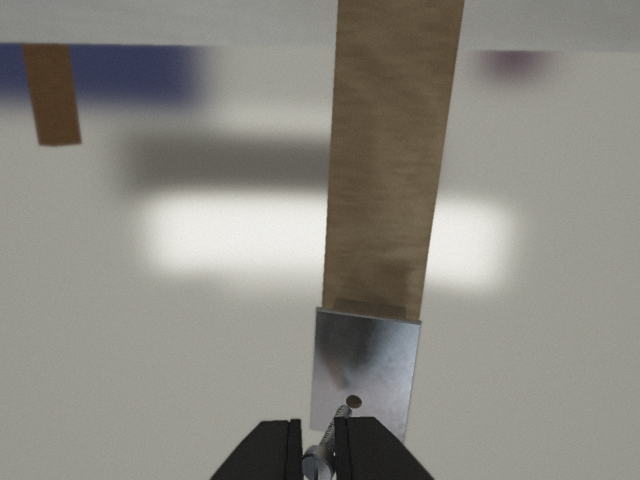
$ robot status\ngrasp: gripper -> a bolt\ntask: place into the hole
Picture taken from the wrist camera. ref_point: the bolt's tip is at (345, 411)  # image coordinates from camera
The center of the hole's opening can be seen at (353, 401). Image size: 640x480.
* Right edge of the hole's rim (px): (361, 403)
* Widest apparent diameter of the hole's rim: 16 px
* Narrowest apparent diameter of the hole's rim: 13 px
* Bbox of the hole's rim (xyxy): [345, 395, 361, 408]
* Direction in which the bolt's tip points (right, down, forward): [0.36, -0.26, 0.89]
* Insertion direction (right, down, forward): [0.19, -0.31, 0.93]
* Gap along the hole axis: 4.8 mm
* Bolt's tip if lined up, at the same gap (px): (351, 414)
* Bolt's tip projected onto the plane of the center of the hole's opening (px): (348, 398)
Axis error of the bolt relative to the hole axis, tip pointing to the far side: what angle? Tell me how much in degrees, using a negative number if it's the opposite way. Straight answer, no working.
1
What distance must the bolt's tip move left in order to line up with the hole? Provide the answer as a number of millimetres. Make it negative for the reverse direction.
-1.6
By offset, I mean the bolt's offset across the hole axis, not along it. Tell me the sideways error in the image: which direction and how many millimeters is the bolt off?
Left, 1.6 mm
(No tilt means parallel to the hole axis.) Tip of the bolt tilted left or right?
Right
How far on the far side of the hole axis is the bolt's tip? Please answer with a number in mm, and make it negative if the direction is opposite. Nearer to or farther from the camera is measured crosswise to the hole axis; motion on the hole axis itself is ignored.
-0.5
